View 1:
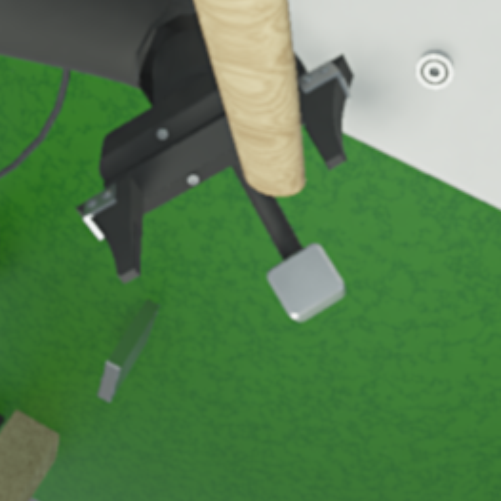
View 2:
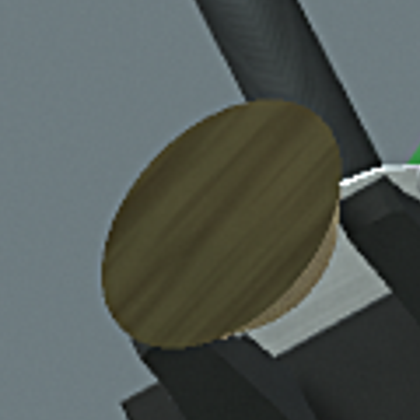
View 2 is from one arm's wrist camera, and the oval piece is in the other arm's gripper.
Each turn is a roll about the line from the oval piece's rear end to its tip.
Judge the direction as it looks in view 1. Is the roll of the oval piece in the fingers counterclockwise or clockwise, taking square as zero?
clockwise

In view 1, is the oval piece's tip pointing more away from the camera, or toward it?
away
